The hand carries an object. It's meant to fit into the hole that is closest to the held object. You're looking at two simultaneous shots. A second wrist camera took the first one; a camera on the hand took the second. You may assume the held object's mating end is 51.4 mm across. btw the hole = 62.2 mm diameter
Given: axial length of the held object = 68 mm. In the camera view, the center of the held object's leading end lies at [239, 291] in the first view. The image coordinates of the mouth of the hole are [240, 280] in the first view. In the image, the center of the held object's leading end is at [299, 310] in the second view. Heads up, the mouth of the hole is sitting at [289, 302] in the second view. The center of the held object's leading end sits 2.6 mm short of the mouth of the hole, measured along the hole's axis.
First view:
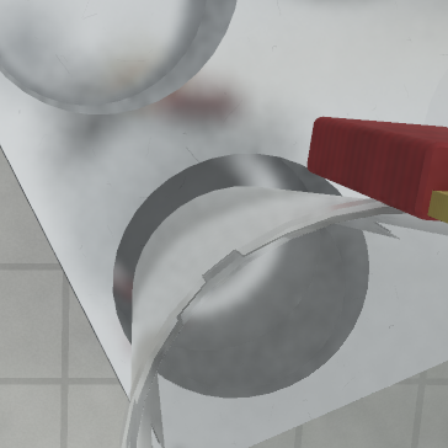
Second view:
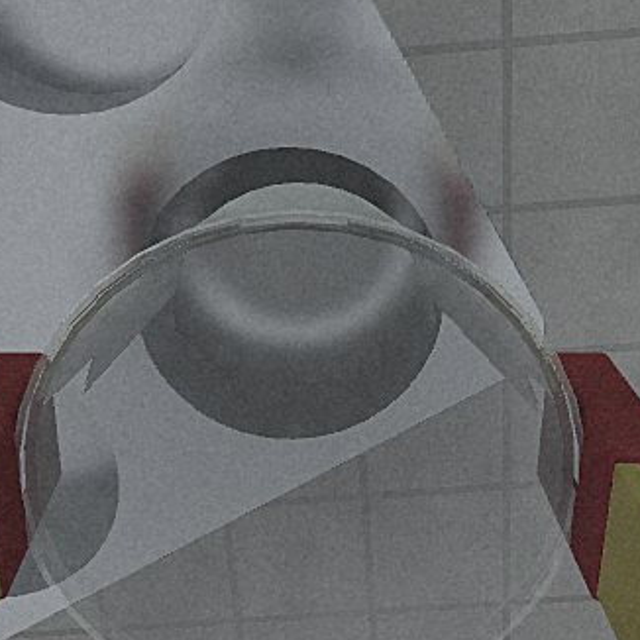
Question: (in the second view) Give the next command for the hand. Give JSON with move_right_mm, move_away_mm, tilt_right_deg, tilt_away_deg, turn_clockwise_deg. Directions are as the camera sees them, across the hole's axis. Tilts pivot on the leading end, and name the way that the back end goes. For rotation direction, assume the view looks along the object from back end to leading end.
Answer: {"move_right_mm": -2.0, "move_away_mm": -0.8, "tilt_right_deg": 0, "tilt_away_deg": 0, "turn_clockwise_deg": 0}
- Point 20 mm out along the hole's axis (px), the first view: [270, 311]
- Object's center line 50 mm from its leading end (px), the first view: [333, 396]
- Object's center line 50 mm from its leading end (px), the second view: [299, 427]
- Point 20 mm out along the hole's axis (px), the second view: [288, 339]
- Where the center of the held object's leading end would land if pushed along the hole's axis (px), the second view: [299, 305]
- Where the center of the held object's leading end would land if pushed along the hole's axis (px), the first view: [236, 287]
